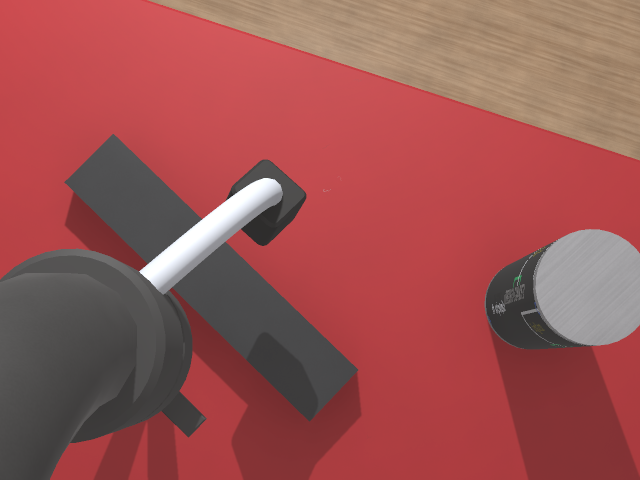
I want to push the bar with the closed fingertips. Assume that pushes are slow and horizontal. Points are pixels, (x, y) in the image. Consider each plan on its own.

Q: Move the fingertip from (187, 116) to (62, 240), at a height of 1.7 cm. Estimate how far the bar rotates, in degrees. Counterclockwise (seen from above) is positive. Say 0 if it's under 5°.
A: 32

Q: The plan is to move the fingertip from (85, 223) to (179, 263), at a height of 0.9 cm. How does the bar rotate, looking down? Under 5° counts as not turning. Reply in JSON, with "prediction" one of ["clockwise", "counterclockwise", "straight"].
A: {"prediction": "clockwise"}

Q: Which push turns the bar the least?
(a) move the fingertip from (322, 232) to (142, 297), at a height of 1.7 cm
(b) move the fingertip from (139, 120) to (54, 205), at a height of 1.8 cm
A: (a)
